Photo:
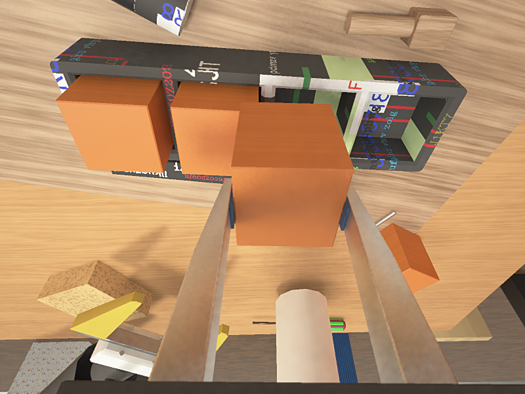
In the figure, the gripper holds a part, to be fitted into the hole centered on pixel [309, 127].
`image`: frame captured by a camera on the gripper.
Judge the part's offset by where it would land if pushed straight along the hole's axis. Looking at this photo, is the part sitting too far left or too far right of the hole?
It's sitting too far left.
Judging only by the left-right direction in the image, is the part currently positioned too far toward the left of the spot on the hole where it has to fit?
Yes
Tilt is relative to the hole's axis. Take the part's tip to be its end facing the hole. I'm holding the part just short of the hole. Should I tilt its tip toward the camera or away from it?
Toward the camera.
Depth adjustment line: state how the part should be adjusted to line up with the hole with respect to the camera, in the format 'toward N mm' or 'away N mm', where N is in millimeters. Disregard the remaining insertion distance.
away 11.4 mm
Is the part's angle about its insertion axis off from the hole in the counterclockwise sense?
Yes.
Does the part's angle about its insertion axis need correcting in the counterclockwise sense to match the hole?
No.
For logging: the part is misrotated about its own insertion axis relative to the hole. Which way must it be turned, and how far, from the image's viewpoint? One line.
clockwise 3 degrees
